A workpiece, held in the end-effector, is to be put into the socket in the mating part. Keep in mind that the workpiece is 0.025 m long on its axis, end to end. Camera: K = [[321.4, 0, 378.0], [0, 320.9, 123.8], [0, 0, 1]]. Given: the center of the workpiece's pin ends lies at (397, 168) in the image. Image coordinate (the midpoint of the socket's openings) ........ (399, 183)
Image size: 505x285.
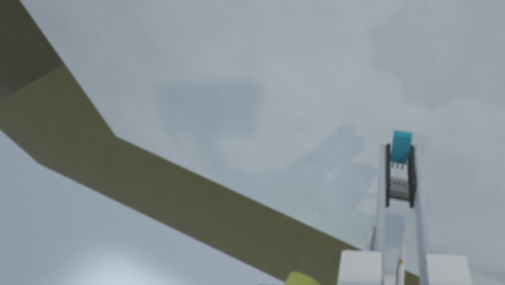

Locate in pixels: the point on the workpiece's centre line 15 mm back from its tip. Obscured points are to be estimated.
(400, 148)

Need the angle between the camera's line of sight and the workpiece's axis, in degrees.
40

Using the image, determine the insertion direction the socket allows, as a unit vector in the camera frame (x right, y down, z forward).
[-0.08, 0.73, 0.67]

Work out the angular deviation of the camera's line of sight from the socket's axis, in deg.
38

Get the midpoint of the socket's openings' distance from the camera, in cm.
18.9 cm

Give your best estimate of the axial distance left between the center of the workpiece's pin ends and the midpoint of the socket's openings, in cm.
2.2

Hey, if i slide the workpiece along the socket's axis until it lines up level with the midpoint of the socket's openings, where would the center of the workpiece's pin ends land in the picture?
(392, 193)

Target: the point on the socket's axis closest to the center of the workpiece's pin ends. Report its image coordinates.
(404, 158)

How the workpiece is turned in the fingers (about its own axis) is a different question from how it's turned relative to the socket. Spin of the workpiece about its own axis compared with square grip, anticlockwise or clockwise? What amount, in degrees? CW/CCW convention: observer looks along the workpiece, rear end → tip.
Can't tell exactly from this view: somewhere between 15° clockwise and 14° anticlockwise. A closer look or another angle would help.

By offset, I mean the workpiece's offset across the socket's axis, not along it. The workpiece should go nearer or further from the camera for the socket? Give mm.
Further, 8 mm.

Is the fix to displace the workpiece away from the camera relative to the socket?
Yes

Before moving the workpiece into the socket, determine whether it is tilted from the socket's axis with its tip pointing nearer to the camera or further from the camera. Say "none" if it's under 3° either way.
none

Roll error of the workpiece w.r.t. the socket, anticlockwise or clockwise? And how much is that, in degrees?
Can't tell exactly from this view: somewhere between 5° clockwise and 25° anticlockwise. A closer look or another angle would help.

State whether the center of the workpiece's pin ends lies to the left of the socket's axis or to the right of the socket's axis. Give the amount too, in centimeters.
0.3 cm left

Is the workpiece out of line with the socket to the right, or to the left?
left

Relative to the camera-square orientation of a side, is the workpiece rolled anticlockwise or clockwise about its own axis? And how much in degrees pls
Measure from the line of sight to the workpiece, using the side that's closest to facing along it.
Unclear from this view: probably between 13° clockwise and 16° anticlockwise. A closer look or another angle would help.
